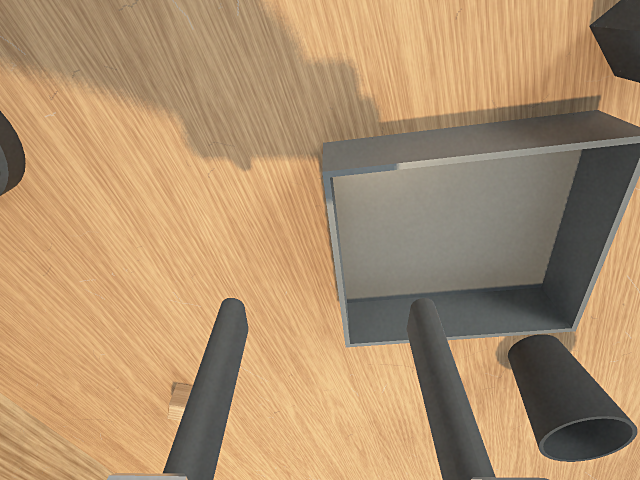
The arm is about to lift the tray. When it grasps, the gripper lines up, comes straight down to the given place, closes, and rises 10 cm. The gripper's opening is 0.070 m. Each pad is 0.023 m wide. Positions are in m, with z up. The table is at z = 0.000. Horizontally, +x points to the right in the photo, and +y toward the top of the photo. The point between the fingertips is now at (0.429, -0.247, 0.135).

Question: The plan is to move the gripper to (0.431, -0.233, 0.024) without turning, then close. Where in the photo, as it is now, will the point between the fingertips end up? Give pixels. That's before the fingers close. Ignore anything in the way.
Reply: (329, 178)

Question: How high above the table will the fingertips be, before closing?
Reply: 0.024 m

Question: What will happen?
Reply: It's held firmly, and lifts cleanly.

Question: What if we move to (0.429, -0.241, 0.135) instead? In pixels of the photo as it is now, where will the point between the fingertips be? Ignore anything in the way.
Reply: (327, 307)

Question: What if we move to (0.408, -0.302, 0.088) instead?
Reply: (292, 322)

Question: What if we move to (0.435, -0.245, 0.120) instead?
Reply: (339, 289)

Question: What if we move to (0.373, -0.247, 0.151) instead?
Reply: (186, 345)

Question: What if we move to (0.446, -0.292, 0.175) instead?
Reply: (367, 466)

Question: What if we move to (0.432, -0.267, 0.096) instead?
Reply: (332, 290)

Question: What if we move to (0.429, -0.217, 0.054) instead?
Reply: (327, 174)

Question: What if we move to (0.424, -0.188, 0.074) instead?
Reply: (318, 136)
